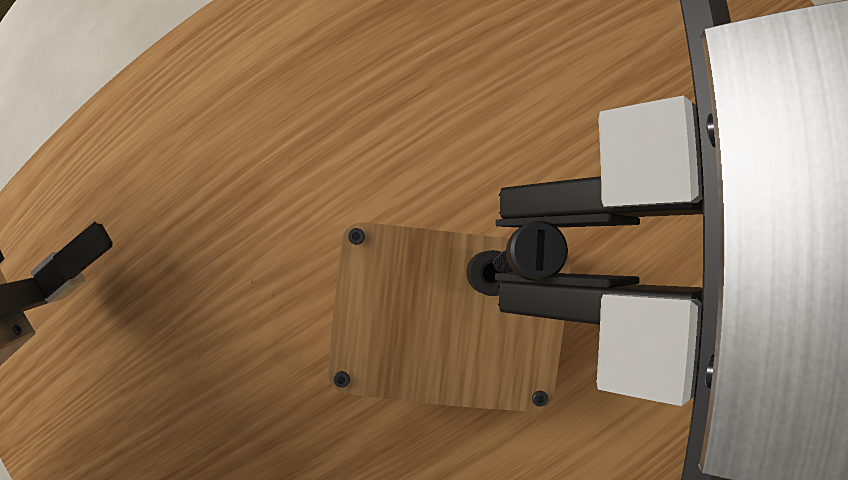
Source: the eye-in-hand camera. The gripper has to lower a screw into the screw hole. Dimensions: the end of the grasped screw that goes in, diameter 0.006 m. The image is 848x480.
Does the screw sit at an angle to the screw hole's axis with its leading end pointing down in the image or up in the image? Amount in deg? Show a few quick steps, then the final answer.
Leading end at (503, 262)
30 mm back along its center line: (526, 254)
If it were straight, that would be at (527, 262)
The difference has a component of 7.3 px up in the image
At about 4.64 px/mm, that's 7.3 / 4.64 = 1.6 mm
Its rear end leans asin(1.6 / 30) = 3° that way, so its leading end points down in the image
Answer: 3° down
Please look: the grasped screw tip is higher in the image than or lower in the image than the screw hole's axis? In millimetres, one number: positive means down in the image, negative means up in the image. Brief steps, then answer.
Leading end at (503, 262), screw hole at (493, 273)
Gap along the axis ≈ 26.3 mm
Pushed straight in, it lands at (490, 263)
Its miss has a component of 10.1 px up in the image
Scale that way ≈ 3.0 px/mm
Offset = 10.1 / 3.0 = 3.4 mm
Answer: -3.4
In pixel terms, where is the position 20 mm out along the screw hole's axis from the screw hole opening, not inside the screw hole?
(503, 274)
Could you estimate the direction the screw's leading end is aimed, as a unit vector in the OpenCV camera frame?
[0.00, 0.10, 0.99]
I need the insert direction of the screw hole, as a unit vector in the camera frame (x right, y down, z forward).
[0.00, 0.05, 1.00]
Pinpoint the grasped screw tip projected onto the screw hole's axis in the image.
(507, 274)
